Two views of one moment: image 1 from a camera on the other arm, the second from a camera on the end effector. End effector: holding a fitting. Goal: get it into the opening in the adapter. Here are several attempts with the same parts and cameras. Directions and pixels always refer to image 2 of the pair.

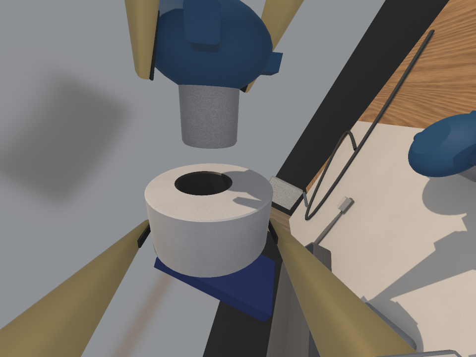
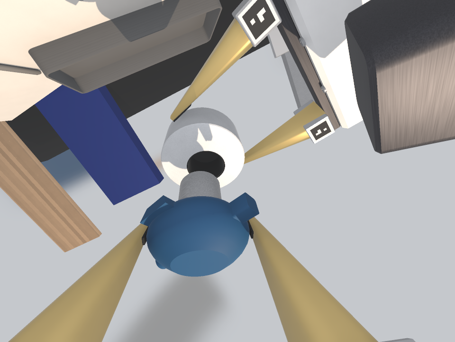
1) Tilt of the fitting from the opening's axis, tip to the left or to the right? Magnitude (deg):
0°
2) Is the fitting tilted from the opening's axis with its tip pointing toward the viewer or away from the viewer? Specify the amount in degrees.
0°
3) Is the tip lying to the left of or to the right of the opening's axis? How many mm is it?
5 mm left
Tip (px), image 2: [200, 185]
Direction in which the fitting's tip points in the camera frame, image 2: [-0.12, -0.63, 0.77]

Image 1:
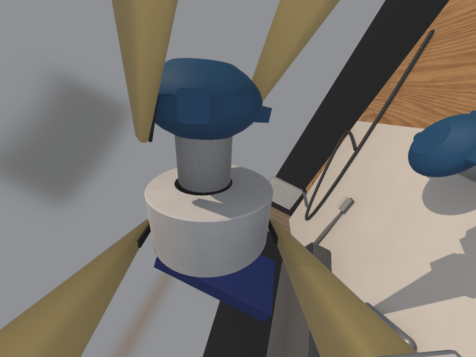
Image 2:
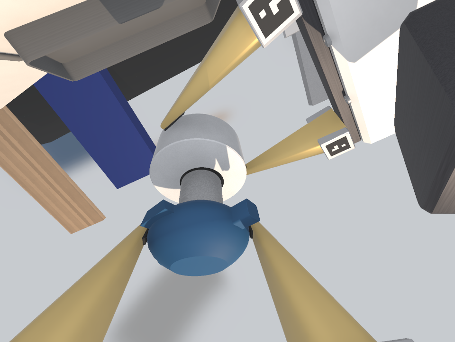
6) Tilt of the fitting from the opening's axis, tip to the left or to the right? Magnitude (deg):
0°
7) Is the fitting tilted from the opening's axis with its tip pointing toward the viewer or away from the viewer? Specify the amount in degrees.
0°
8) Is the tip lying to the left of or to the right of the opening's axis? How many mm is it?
0 mm
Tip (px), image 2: [201, 183]
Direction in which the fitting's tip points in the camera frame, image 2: [-0.09, -0.70, 0.71]

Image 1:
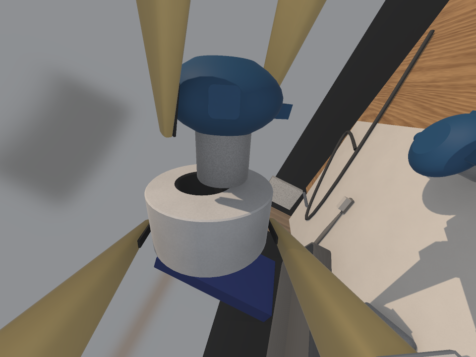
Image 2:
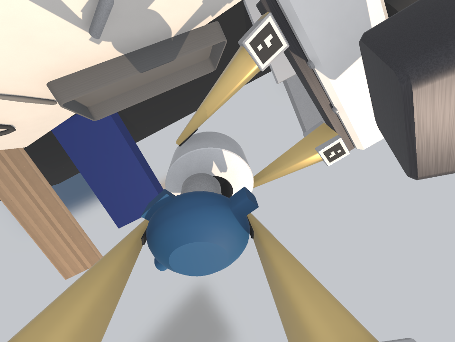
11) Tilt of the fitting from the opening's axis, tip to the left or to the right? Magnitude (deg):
0°
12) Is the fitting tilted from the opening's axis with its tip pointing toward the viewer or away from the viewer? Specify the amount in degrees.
0°
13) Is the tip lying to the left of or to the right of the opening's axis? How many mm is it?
8 mm left
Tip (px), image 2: [201, 188]
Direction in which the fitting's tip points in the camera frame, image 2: [-0.10, -0.53, 0.84]

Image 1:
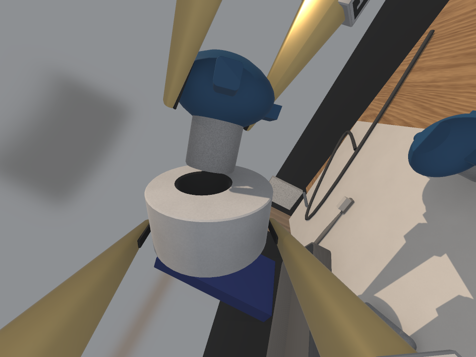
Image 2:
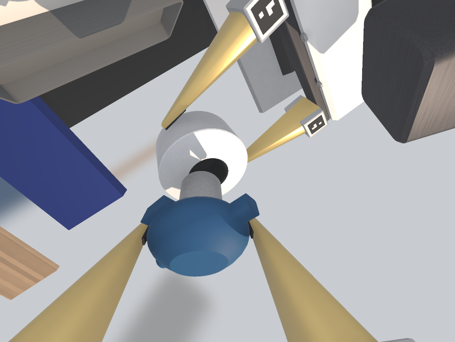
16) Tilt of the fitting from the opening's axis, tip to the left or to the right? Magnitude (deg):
14° right
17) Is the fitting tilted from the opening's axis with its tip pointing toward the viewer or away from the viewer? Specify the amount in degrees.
4° away
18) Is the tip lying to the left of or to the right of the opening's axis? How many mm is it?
8 mm left
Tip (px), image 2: [201, 185]
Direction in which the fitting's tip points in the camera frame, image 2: [-0.10, -0.63, 0.77]

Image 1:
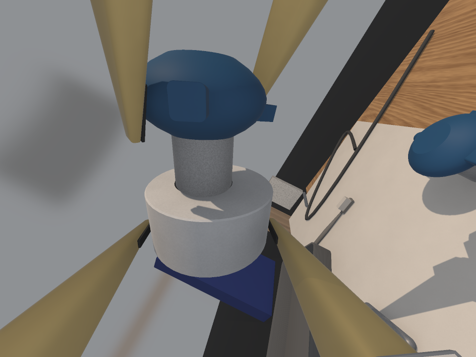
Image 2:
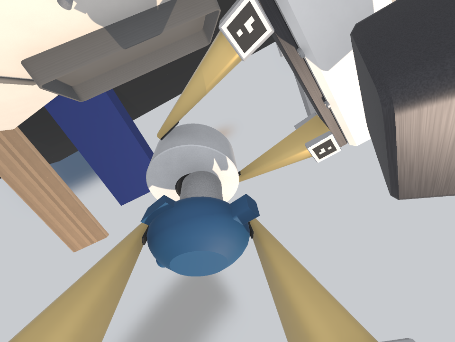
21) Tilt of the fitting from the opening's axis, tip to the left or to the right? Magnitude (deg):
0°
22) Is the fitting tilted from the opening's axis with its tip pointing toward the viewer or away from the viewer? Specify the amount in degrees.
0°
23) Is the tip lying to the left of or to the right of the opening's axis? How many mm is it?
4 mm right
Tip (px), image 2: [202, 185]
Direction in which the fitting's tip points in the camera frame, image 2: [-0.09, -0.63, 0.77]
